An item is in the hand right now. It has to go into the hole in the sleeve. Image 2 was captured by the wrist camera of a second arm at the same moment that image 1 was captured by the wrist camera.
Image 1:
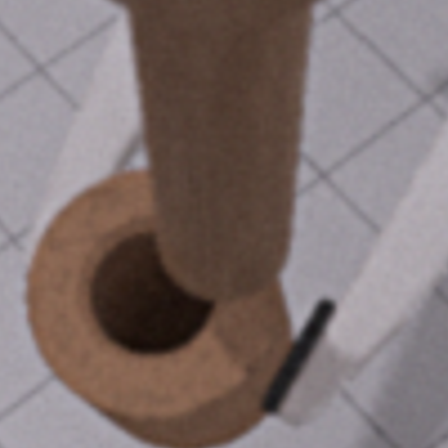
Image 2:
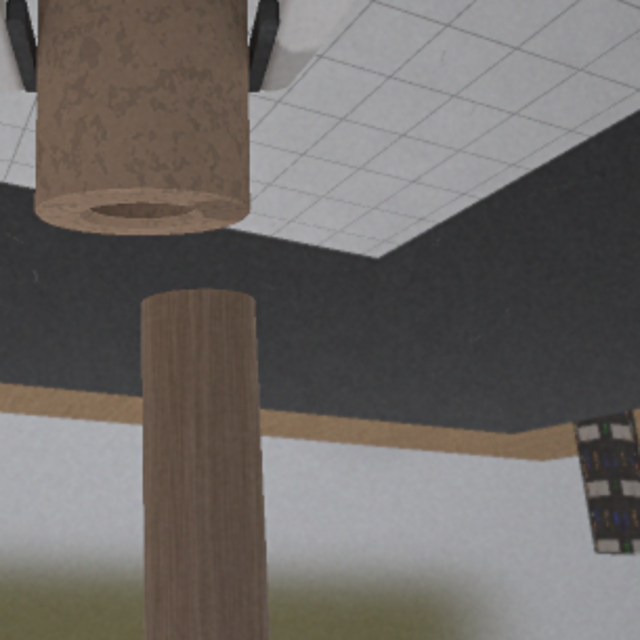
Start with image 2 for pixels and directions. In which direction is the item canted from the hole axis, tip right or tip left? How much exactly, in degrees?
1° left

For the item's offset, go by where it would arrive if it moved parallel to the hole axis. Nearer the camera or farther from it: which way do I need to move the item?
Farther from it.

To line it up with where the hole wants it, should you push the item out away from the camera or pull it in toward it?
Push out

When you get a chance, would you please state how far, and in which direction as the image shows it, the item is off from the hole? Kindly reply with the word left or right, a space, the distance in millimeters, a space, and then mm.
right 7.1 mm

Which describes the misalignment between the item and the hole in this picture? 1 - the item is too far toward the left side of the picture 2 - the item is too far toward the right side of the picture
2

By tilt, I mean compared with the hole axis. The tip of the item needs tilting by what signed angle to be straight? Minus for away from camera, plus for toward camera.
+8°

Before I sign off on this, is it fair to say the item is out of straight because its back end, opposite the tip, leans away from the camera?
No
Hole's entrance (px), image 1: (151, 290)
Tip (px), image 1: (225, 238)
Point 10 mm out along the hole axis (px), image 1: (138, 271)
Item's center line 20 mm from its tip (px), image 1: (223, 159)
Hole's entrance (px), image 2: (142, 216)
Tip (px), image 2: (197, 303)
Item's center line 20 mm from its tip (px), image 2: (202, 469)
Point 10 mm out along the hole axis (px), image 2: (142, 290)
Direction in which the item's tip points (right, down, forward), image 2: [-0.01, -0.97, 0.24]
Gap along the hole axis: 12.3 mm
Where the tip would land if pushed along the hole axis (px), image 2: (197, 205)
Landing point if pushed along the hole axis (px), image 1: (235, 264)

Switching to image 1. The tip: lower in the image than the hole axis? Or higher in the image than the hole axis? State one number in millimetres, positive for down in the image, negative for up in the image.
-2.8

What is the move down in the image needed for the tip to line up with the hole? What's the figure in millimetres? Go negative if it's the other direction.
2.8
